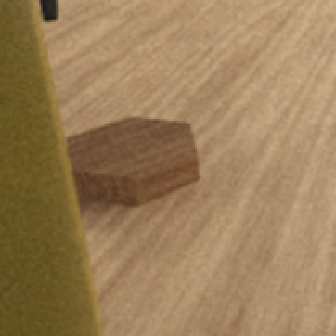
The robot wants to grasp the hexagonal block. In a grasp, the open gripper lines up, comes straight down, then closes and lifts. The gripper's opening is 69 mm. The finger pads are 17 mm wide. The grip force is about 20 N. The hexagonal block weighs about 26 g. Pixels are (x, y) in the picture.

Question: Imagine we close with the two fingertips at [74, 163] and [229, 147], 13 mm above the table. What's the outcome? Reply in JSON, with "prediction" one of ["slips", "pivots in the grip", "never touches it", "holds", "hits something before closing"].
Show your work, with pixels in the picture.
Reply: Way in: a finger hits the hexagonal block at [75, 151].
Answer: {"prediction": "hits something before closing"}
